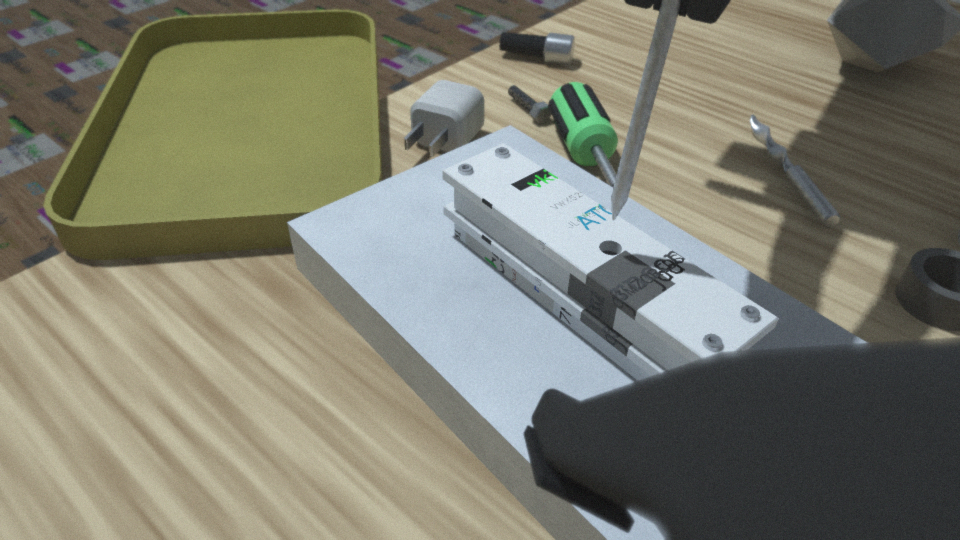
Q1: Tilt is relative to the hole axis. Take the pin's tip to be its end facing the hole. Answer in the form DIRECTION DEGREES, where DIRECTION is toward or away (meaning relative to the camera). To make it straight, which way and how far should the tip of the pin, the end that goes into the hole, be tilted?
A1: away 12
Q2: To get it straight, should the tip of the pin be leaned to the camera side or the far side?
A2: Lean it 12° to the far side.
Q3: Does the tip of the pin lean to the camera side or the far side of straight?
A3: It leans to the camera side, by 12°.
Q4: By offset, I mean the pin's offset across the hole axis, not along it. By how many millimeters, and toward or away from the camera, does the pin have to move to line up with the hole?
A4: 0.8 mm away from the camera.
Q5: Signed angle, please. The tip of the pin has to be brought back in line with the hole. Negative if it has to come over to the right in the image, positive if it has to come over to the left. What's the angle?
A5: -5°
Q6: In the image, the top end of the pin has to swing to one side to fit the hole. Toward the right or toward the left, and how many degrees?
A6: Toward the left, 5°
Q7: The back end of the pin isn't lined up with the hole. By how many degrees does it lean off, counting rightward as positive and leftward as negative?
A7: +5°
